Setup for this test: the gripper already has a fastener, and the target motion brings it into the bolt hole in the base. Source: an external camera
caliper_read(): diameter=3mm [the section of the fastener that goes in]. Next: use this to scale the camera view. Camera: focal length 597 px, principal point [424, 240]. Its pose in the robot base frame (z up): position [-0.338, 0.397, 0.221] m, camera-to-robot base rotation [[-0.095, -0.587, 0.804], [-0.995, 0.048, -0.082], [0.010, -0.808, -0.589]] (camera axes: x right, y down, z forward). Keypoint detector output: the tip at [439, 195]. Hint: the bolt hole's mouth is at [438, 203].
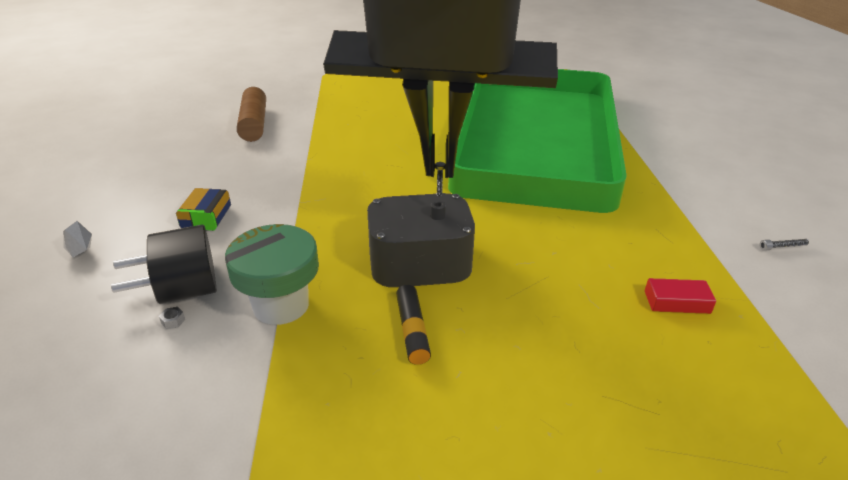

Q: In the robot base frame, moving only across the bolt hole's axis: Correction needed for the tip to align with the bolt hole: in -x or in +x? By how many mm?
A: 2.7 mm -x
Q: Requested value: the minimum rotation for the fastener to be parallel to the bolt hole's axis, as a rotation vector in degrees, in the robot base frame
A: [0, -3, 0]
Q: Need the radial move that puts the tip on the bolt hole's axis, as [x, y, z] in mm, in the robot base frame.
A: [-2.7, 0.9, 0.0]
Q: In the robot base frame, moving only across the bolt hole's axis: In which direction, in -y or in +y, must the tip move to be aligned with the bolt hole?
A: +y
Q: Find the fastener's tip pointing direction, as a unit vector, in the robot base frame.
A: [-0.05, 0.01, -1.00]
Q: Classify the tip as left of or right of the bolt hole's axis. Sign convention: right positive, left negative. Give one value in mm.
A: 0.5
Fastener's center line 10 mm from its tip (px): [439, 177]
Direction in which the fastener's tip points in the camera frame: [-0.01, 0.84, 0.55]
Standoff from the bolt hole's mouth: 3.7 mm
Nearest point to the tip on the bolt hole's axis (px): [438, 197]
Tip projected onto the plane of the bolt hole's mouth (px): [439, 201]
